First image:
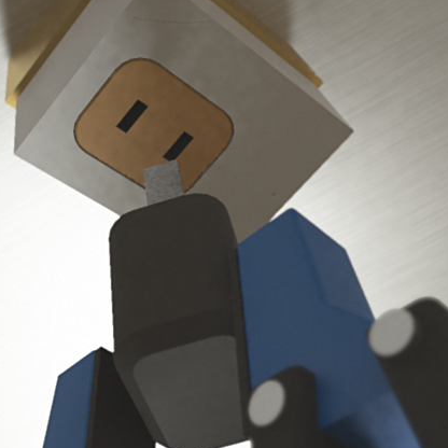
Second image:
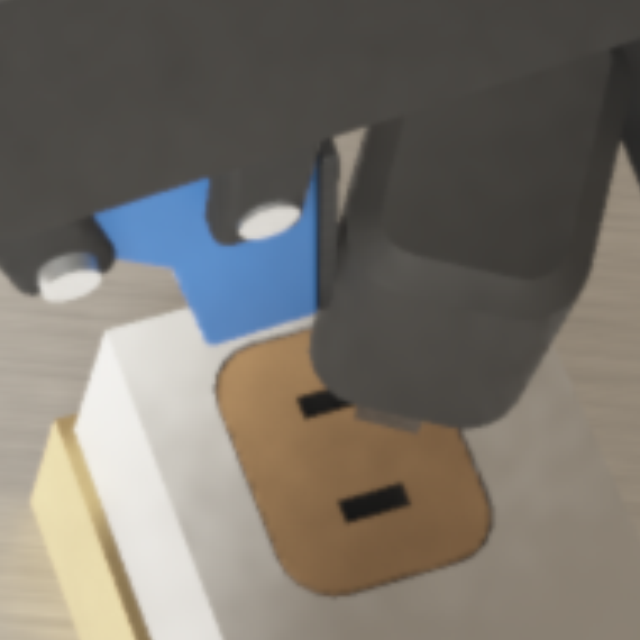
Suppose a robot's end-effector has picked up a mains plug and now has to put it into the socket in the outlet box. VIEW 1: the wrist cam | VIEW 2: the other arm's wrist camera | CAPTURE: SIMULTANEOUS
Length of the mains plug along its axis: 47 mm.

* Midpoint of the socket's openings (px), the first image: [155, 132]
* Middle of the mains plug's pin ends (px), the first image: [170, 193]
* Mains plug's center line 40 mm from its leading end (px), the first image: [198, 359]
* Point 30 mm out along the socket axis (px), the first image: [179, 205]
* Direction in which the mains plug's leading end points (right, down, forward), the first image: [-0.12, -0.59, 0.80]
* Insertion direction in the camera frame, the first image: [-0.18, -0.51, 0.84]
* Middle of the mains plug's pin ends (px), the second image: [401, 362]
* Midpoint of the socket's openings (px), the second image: [353, 450]
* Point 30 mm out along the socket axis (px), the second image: [427, 332]
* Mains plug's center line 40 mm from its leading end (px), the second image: [479, 177]
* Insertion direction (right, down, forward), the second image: [-0.03, 0.30, 0.95]
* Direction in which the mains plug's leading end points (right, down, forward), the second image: [0.07, 0.26, 0.96]
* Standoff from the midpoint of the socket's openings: 24 mm
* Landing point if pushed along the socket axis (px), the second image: [343, 454]
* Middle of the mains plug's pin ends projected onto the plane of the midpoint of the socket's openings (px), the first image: [152, 136]
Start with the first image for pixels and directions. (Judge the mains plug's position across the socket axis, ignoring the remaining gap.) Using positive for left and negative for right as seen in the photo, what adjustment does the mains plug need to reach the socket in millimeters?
-1 mm
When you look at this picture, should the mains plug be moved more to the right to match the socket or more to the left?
right
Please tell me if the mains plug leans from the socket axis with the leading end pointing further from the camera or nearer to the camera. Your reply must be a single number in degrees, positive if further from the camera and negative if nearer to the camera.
-4
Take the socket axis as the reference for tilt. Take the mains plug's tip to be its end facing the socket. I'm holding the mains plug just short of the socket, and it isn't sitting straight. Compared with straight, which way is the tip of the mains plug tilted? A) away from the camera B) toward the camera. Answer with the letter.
B
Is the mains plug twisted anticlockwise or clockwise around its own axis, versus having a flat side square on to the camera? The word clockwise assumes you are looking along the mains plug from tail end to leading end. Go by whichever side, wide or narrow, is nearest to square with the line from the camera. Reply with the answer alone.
Anticlockwise
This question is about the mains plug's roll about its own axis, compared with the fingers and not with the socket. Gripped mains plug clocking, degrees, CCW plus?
-31°
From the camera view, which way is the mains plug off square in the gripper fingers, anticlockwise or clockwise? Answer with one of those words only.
clockwise
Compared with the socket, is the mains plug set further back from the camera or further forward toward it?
Further back
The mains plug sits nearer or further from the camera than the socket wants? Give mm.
Further, 1 mm.
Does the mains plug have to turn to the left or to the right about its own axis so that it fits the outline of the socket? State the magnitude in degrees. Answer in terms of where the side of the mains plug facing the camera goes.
Left, 34°
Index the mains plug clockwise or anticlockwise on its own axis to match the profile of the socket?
Anticlockwise
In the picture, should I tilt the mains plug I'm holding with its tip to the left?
Yes
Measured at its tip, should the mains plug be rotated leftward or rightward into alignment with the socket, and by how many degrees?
Leftward, 5°
